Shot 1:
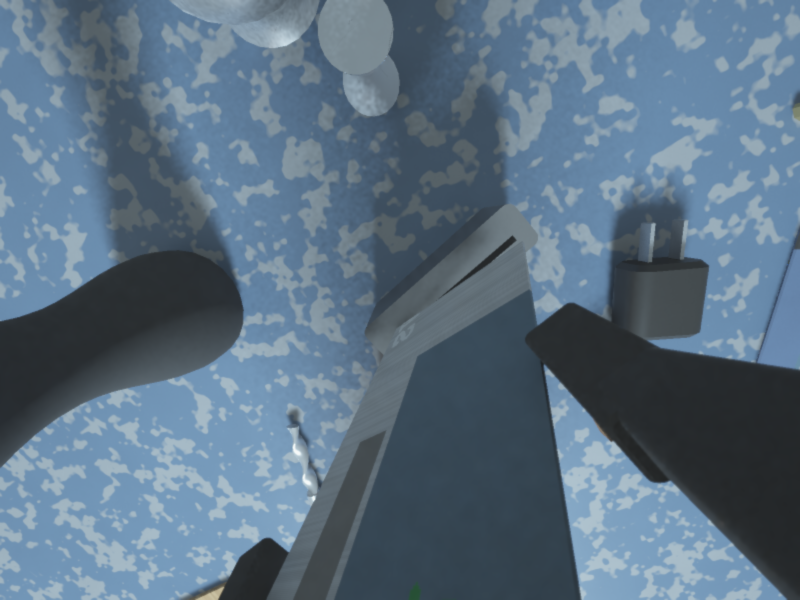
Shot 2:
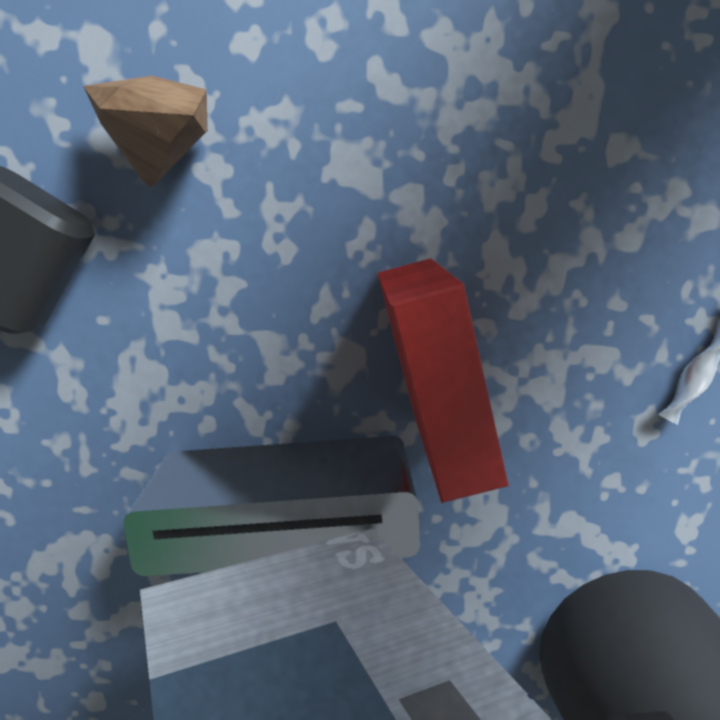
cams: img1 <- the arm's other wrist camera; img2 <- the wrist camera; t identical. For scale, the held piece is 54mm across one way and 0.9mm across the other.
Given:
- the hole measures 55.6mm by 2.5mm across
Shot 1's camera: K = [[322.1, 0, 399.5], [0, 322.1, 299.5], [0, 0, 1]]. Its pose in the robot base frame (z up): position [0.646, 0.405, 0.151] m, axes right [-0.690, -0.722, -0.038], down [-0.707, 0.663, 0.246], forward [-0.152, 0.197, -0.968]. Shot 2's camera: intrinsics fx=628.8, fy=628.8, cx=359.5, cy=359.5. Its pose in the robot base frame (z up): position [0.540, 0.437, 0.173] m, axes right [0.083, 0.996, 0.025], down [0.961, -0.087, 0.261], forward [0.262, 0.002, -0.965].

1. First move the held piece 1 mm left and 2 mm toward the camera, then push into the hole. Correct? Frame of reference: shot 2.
No. Tilt the held piece's rear end 19° left and 9° away from the camera, pivoting on its tip. Then make that move, and push it straight in.
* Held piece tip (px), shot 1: (452, 290)
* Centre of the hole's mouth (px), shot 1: (453, 290)
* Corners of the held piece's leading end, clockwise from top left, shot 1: (399, 326), (518, 243), (519, 245), (400, 327)
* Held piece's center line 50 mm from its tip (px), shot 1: (420, 405)
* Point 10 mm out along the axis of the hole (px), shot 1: (457, 296)
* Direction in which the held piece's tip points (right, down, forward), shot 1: [0.26, -0.49, 0.83]
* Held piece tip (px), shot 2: (264, 558)
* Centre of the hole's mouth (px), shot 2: (267, 527)
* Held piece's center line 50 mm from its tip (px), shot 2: (338, 706)
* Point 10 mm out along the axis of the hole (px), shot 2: (262, 549)
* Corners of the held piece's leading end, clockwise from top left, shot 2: (146, 587), (367, 529), (367, 532), (147, 591)
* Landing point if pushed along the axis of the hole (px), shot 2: (269, 536)
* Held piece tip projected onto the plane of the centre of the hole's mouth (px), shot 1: (449, 285)

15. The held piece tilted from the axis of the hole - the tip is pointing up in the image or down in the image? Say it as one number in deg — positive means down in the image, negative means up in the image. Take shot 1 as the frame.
-16

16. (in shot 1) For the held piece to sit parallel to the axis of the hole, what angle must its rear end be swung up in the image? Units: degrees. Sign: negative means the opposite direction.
16
